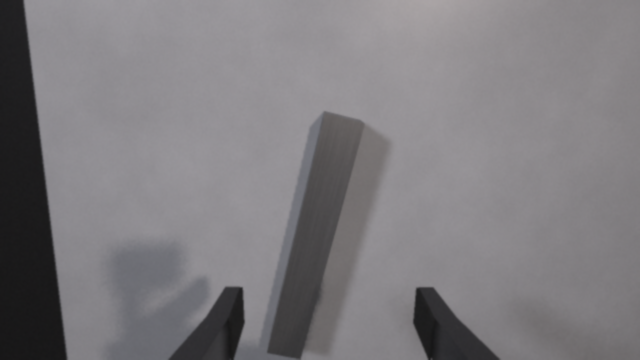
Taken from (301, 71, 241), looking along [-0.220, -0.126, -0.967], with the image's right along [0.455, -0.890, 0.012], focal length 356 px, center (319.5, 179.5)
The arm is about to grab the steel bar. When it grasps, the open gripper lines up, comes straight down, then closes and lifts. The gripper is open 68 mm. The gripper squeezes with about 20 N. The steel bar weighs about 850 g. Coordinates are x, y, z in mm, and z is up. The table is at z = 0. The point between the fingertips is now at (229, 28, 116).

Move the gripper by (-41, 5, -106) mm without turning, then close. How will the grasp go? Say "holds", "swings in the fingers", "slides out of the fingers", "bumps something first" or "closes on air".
swings in the fingers

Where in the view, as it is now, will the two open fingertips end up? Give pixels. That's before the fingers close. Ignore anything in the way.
(242, 258) and (338, 259)

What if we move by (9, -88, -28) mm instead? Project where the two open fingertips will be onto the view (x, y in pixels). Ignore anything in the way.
(423, 327) and (558, 327)

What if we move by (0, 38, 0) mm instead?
(153, 265) and (329, 266)

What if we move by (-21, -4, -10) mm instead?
(237, 332) and (391, 332)

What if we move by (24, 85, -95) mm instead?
(163, 127) and (274, 128)

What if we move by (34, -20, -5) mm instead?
(327, 250) and (497, 250)

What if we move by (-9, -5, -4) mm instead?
(248, 322) and (411, 322)

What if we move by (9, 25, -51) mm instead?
(226, 215) and (356, 216)

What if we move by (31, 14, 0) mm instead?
(243, 226) and (424, 226)
